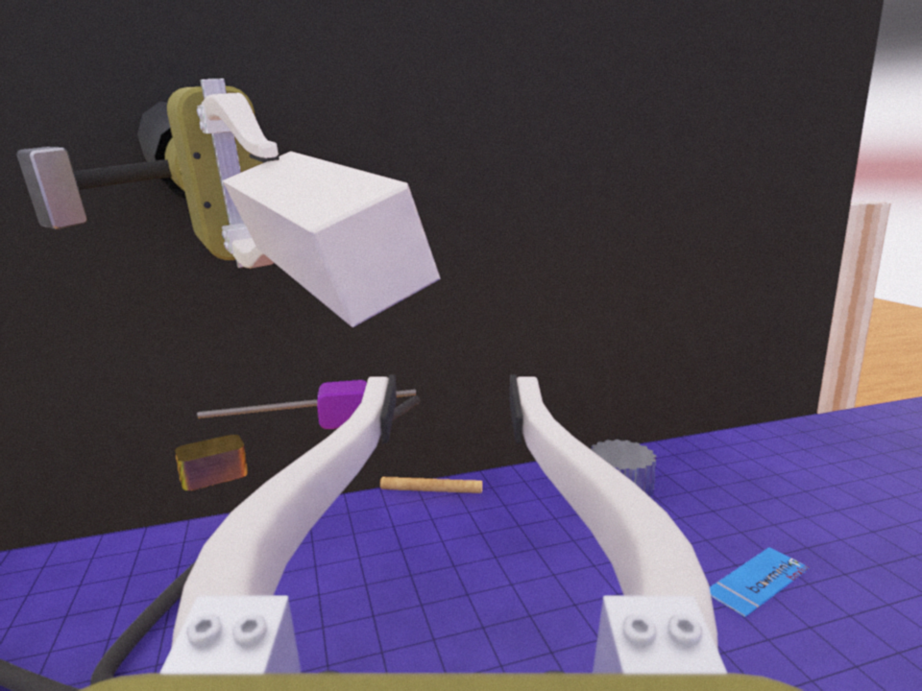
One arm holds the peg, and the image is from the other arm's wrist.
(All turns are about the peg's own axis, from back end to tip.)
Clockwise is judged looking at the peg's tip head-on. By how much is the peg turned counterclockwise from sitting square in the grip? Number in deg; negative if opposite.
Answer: 16
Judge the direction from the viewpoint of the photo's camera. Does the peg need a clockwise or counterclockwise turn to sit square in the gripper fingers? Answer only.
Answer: Clockwise
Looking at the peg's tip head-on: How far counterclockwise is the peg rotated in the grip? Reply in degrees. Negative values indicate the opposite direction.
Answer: 16
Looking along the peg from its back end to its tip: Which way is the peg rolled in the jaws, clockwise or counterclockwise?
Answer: Clockwise
